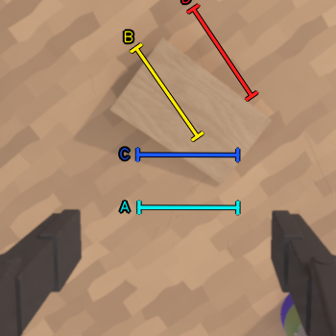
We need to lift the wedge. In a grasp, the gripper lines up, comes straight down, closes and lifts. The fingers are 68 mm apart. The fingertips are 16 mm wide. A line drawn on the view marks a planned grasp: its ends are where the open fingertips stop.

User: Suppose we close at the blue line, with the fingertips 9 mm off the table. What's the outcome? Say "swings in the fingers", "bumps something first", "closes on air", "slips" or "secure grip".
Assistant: slips
